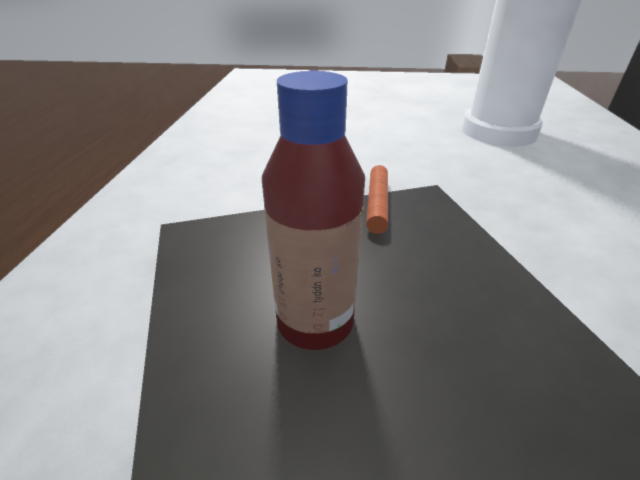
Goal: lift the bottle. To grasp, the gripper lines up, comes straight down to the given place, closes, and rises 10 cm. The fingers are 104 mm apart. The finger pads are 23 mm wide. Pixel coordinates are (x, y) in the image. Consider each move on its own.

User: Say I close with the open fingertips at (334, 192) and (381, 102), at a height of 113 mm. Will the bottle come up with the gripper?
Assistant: No

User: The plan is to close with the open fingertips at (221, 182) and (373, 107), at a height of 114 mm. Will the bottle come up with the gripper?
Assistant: Yes.

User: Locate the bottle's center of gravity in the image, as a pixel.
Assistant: (314, 240)

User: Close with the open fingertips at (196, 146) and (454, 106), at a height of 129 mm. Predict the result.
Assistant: It slips out as the fingers close.

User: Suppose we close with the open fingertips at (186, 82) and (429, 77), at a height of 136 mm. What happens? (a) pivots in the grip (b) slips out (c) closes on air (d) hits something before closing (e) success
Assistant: e

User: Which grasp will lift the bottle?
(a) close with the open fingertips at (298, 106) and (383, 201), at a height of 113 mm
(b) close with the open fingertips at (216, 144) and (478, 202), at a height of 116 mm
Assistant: (a)
